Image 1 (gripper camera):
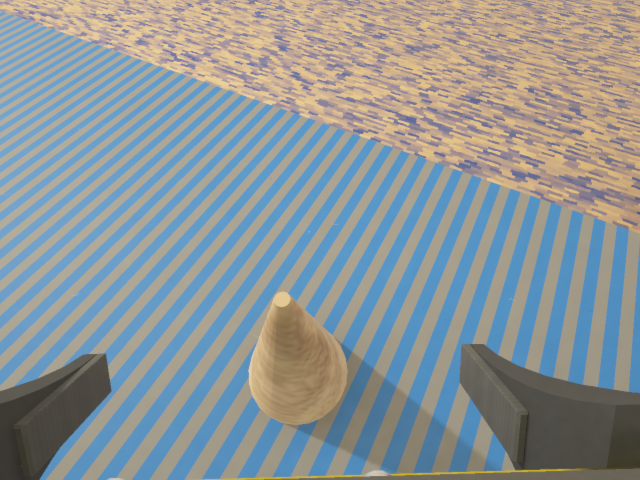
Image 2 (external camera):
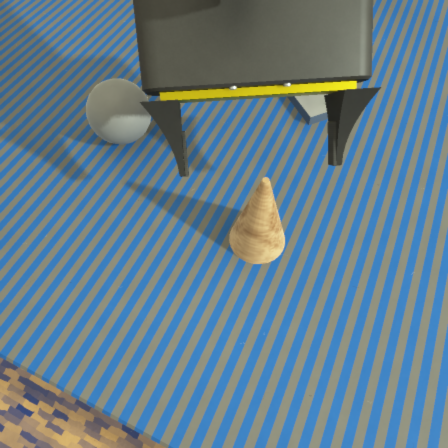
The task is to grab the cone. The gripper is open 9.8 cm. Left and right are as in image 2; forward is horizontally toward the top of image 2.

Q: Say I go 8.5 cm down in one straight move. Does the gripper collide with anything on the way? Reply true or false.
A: true
